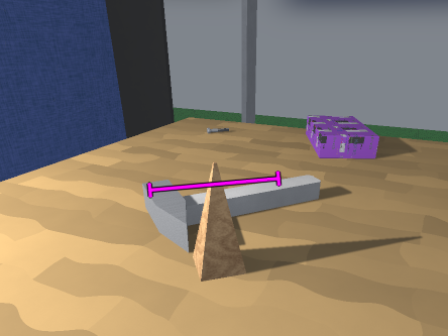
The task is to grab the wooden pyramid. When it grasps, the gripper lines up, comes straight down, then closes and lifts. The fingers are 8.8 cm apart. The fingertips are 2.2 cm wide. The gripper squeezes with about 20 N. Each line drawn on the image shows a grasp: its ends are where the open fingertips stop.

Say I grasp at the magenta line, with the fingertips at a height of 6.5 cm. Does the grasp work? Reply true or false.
true
